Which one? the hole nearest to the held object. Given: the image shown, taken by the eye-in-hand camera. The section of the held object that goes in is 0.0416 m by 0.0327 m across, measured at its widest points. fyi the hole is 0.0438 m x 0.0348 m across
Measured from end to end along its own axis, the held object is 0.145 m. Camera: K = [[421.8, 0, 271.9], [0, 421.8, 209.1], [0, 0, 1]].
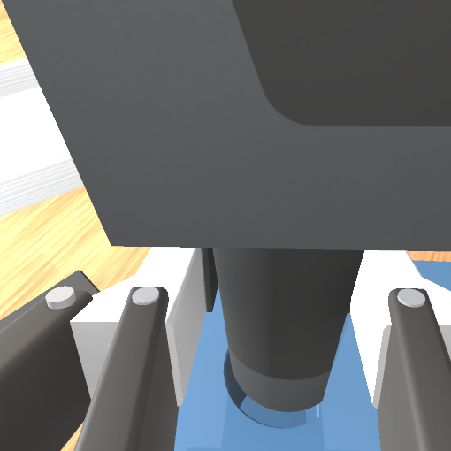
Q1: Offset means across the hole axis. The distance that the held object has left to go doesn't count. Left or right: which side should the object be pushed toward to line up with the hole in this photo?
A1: left
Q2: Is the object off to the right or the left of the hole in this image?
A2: The right
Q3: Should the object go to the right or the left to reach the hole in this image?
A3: The left
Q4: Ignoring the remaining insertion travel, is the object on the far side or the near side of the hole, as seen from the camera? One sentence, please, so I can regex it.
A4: It is on the far side.
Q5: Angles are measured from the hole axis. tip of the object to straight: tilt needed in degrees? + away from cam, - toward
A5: -1.5°
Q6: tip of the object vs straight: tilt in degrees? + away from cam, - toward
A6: +1.5°
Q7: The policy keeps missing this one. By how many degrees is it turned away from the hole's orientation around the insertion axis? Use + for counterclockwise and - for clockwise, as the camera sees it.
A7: 2.2°
